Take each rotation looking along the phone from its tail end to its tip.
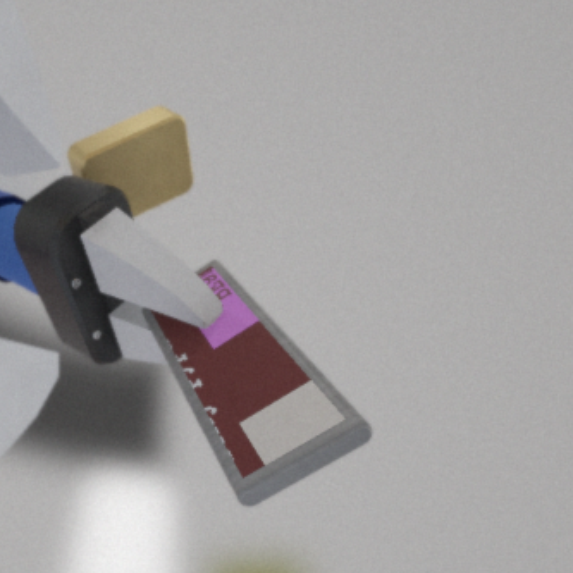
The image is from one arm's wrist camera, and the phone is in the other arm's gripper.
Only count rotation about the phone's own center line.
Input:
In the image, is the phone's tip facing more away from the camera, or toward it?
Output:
Toward
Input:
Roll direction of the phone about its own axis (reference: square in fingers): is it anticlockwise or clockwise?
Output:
Clockwise
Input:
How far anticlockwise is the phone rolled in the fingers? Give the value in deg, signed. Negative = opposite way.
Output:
-16
